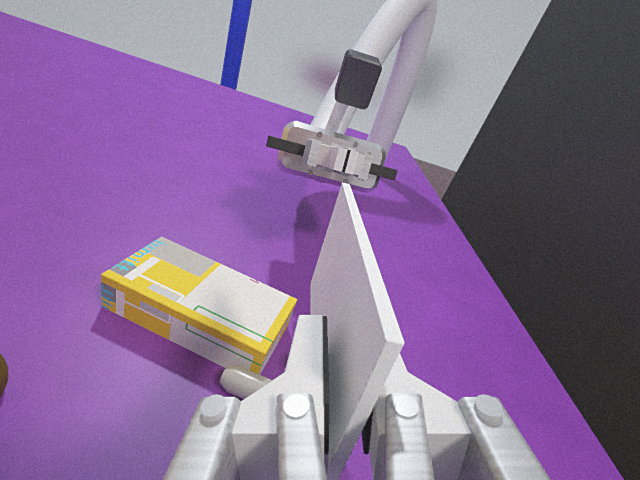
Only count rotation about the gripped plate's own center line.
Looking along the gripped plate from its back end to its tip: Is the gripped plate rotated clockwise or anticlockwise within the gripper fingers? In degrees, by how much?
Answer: Clockwise, 16°
